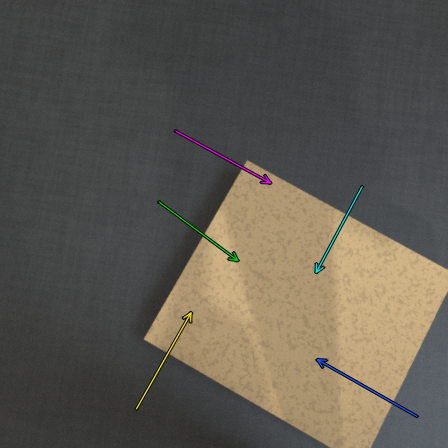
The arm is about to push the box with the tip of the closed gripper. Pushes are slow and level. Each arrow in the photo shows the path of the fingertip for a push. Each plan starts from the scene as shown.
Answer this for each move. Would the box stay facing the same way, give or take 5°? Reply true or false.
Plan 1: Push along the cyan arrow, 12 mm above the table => true
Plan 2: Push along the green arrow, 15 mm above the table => true
